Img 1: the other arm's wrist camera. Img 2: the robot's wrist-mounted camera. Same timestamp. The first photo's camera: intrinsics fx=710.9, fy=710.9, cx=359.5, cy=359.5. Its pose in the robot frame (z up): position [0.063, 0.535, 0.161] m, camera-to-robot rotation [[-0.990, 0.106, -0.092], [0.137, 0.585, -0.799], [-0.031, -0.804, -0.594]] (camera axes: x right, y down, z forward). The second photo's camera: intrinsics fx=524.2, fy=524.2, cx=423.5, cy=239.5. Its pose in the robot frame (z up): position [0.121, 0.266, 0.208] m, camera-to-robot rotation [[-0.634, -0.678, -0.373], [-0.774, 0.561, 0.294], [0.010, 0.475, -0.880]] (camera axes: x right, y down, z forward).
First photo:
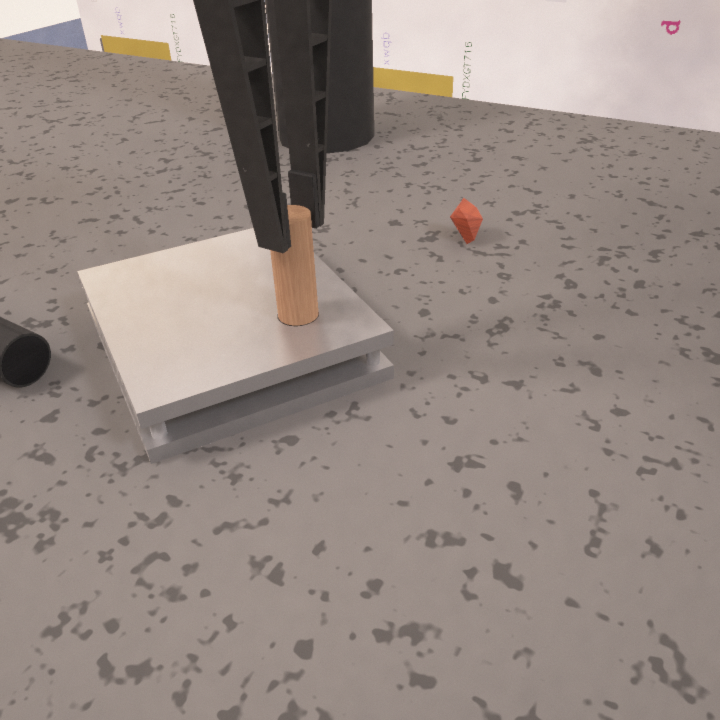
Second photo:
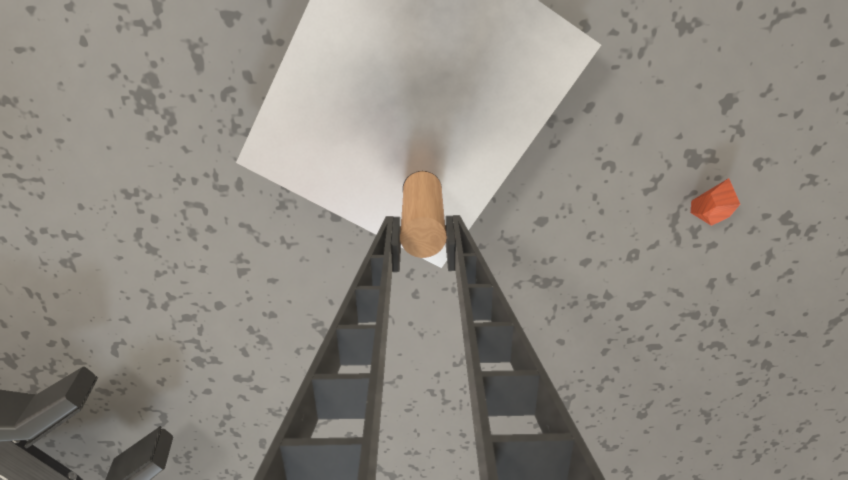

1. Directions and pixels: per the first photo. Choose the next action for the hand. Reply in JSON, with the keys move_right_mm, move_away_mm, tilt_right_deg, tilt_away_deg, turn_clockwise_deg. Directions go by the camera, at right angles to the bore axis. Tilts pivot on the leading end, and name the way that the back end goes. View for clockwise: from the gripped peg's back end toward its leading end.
{"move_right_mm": -0.1, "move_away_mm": -0.1, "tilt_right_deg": 0, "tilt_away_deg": 0, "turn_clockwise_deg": 0}

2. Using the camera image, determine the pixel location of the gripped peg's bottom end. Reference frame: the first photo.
(298,314)

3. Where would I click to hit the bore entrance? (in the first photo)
(298,314)

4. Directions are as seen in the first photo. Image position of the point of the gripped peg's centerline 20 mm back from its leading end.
(293,265)

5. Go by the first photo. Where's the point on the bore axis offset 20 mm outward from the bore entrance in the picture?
(293,266)

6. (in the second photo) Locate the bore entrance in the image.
(422,189)

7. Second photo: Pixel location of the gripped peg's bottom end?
(422,189)

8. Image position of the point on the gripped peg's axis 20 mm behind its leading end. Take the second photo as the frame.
(422,211)

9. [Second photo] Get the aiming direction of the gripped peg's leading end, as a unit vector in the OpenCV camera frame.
[-0.01, -0.47, 0.88]

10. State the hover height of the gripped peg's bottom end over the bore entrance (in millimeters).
0.2

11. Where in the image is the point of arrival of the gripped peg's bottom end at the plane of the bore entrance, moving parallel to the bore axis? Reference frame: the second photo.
(422,189)

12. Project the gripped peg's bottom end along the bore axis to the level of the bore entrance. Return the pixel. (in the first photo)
(298,314)

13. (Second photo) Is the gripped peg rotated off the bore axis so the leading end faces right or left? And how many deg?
0.2° right

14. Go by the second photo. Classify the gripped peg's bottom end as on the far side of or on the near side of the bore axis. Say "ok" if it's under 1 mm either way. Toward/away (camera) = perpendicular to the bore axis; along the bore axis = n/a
ok
